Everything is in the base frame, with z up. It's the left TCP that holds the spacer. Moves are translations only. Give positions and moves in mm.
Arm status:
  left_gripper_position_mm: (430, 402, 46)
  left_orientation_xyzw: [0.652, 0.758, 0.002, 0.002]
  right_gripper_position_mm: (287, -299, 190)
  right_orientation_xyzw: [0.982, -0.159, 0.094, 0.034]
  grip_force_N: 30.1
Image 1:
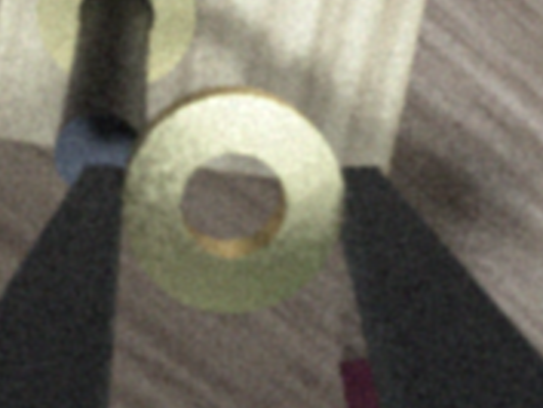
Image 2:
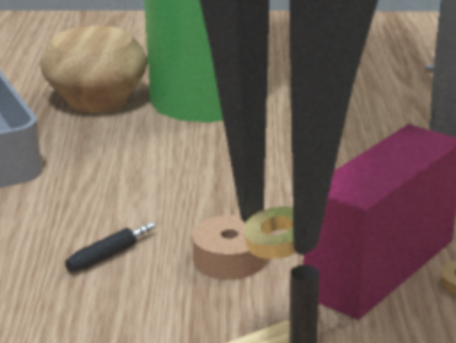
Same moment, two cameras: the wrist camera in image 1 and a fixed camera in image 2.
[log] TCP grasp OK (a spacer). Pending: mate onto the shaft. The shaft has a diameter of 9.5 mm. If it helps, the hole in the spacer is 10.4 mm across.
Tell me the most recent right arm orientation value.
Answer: [0.982, -0.159, 0.094, 0.034]
